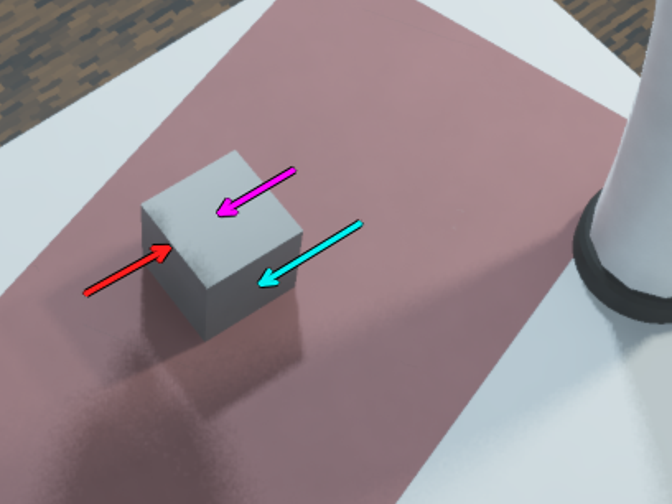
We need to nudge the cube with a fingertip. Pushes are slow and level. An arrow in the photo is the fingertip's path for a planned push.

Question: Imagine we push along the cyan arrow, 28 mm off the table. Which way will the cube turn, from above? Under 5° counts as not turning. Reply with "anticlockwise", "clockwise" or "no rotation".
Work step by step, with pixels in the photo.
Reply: The push goes from (359, 223) to (261, 283).
In the photo, it goes mostly left.
The center of mass is at (220, 246). Projected to the push's height, it's at (219, 250).
The push's line passes below the center of mass.
Pushing left, below the center of mass, turns it clockwise.
Answer: clockwise
